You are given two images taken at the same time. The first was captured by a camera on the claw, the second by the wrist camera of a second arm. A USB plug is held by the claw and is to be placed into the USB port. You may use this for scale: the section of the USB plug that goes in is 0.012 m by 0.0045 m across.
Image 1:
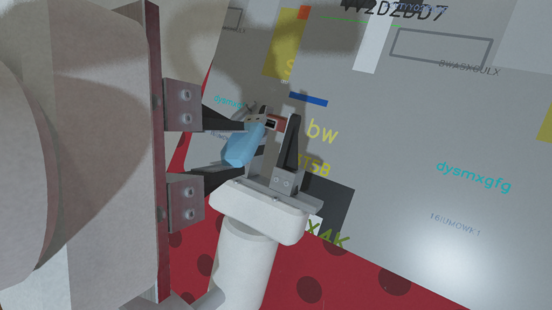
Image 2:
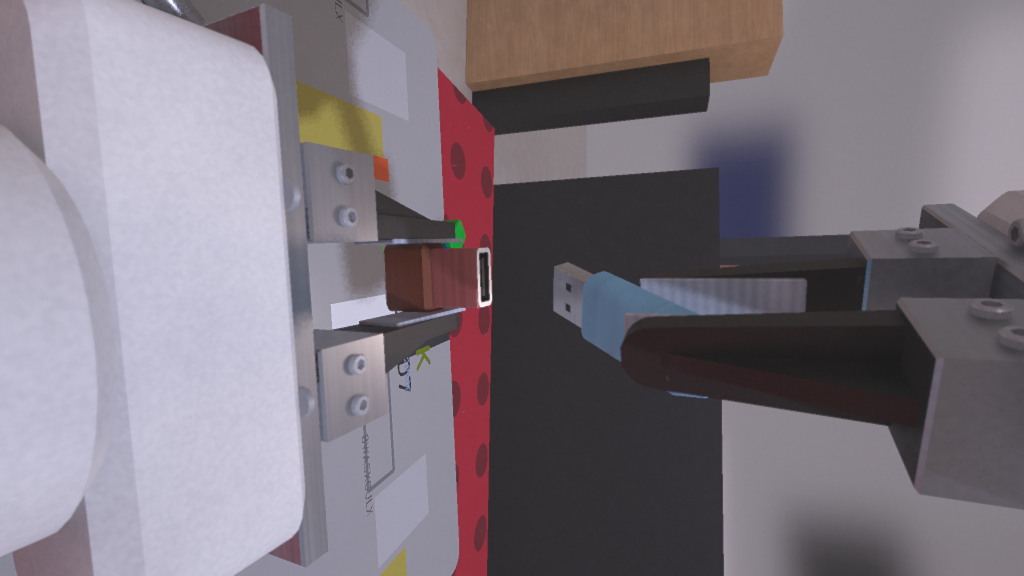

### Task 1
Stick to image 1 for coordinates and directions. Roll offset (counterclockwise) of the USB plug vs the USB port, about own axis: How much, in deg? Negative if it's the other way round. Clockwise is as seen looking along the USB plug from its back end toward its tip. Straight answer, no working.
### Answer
16.5
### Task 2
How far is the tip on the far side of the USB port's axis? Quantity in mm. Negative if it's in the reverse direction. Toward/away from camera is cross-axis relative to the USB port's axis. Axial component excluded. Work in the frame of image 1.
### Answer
-3.1
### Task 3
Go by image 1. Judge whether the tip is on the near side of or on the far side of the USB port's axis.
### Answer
Near side
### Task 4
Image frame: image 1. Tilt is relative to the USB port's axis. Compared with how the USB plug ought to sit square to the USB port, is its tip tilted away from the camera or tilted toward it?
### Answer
Away from the camera
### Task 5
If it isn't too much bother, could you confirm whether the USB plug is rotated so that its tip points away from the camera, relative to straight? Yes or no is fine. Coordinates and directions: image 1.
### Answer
Yes
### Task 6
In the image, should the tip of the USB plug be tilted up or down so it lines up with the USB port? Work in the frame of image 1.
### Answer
down
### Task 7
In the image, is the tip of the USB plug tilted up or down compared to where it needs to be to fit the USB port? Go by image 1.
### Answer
up
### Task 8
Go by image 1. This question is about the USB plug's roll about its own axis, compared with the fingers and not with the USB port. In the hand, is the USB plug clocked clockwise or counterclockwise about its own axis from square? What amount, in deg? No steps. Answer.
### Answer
3.0° counterclockwise
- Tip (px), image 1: (257, 117)
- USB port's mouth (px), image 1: (266, 122)
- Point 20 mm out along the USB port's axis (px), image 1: (251, 121)
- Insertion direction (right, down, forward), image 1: [0.44, -0.08, 0.90]
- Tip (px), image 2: (560, 286)
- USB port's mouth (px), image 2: (484, 277)
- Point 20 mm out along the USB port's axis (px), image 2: (559, 277)
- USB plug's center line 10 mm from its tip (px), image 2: (588, 302)
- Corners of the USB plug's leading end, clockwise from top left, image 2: (553, 266), (568, 261), (566, 305), (552, 311)
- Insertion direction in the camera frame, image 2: [-0.91, -0.01, 0.42]
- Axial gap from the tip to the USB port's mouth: 18.9 mm
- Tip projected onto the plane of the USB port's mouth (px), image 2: (490, 286)
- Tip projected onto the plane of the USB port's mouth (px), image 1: (271, 118)
